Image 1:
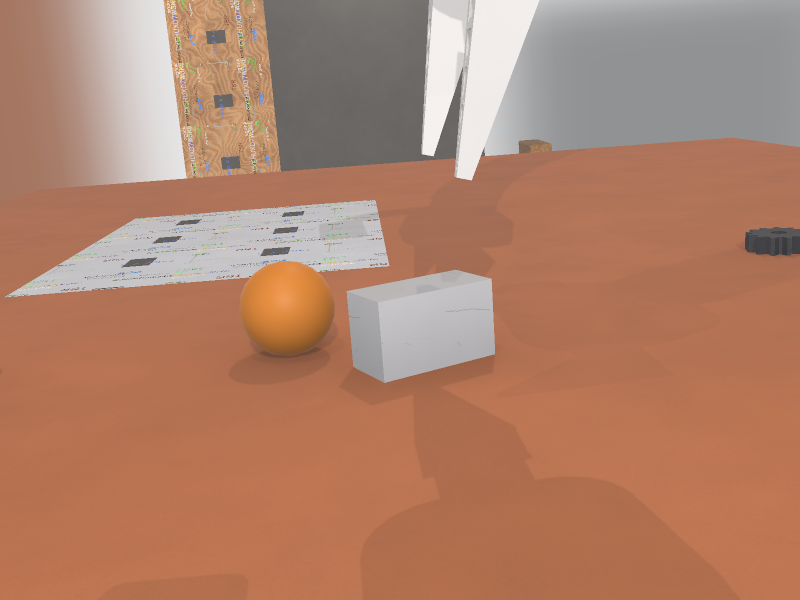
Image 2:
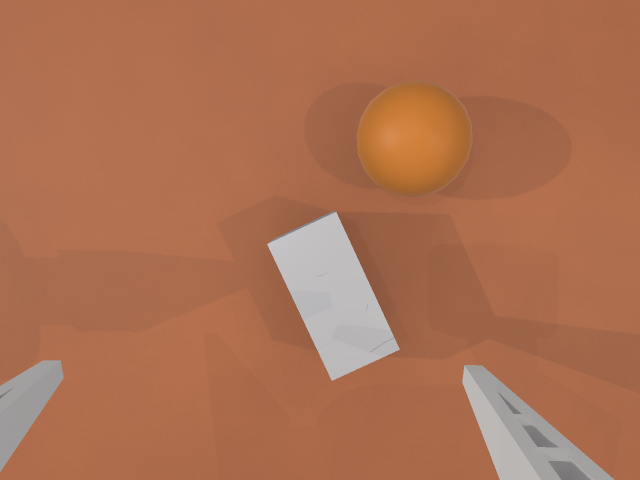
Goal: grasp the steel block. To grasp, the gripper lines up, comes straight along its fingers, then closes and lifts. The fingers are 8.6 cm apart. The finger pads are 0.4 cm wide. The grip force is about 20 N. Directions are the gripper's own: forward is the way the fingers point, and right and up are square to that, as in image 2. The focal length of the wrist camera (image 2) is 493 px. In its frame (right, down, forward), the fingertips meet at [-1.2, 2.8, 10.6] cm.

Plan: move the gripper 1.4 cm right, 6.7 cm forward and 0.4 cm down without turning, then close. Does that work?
Yes.

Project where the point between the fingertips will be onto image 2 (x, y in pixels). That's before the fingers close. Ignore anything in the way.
[323, 271]

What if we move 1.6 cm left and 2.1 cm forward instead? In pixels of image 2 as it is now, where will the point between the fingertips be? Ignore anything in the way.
[210, 323]

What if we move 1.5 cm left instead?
[195, 370]

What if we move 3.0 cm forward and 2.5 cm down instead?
[275, 387]

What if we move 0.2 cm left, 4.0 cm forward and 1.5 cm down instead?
[271, 338]

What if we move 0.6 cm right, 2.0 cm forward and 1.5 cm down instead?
[294, 375]
